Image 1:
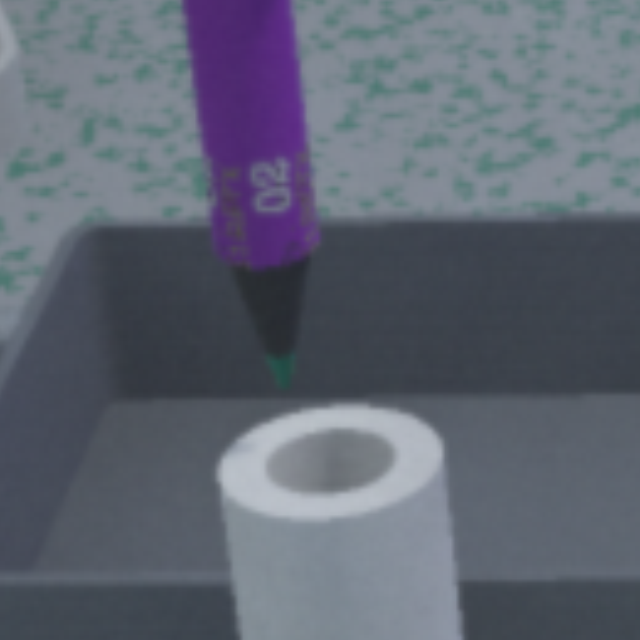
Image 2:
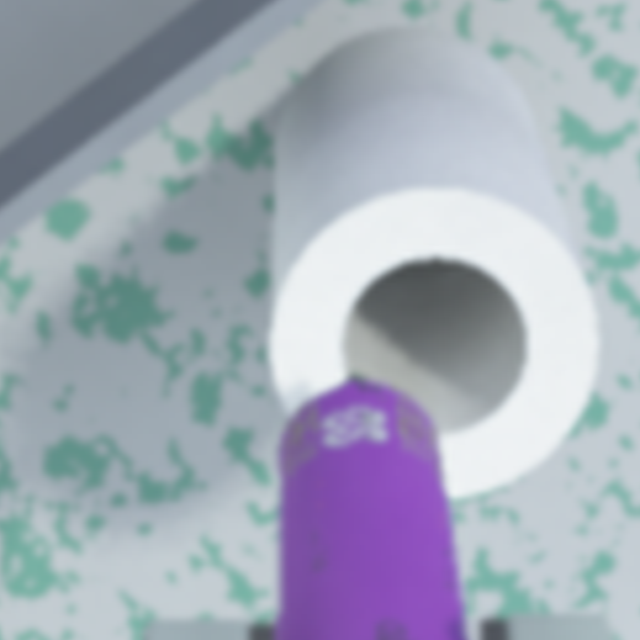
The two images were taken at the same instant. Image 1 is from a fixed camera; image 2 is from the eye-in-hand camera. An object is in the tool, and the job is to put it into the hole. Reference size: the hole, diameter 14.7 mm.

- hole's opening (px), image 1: [331, 461]
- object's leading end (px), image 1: [284, 386]
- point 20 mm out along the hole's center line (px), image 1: [312, 302]
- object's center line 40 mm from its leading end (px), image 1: [244, 58]
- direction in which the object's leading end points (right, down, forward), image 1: [0.04, 0.89, 0.46]
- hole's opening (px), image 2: [434, 346]
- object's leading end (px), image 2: [354, 379]
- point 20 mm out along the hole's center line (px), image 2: [447, 431]
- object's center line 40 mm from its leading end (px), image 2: [368, 577]
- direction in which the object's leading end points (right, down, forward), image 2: [0.02, -0.32, 0.95]
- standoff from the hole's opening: 7.6 mm
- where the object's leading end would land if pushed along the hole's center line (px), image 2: [352, 348]
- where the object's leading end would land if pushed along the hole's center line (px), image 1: [291, 445]
